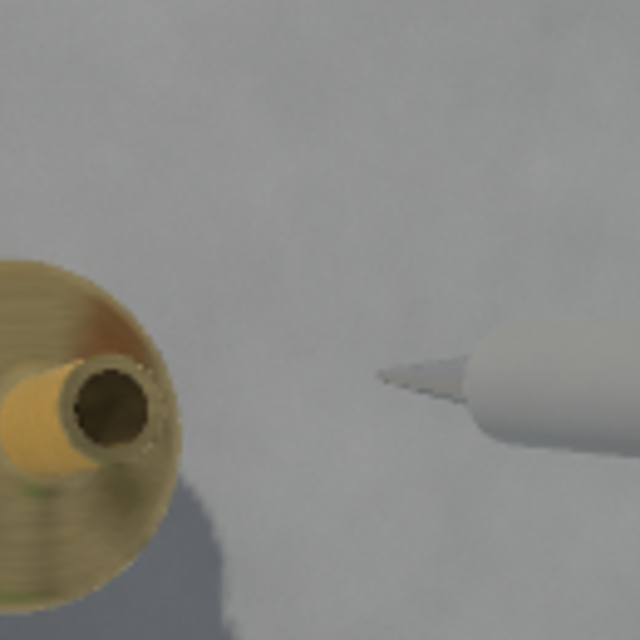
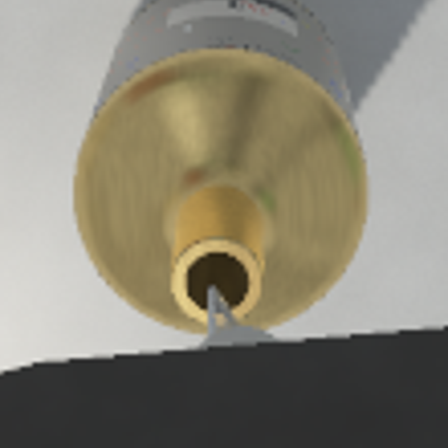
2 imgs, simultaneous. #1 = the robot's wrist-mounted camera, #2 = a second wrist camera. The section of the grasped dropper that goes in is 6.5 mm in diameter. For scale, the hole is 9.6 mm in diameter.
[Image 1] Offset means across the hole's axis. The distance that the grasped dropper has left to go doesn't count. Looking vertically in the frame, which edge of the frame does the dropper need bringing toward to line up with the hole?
The top edge

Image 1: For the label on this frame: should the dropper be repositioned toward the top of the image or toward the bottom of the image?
Top

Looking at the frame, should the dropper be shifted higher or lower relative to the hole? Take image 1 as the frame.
Higher

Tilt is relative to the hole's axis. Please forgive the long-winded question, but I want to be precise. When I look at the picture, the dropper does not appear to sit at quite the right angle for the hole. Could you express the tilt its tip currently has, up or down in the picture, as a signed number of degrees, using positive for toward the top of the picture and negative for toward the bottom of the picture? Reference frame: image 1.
+7°

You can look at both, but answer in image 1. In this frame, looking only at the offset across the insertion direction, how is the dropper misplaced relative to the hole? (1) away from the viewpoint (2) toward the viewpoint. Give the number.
1

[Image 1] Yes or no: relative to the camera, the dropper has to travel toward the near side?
Yes
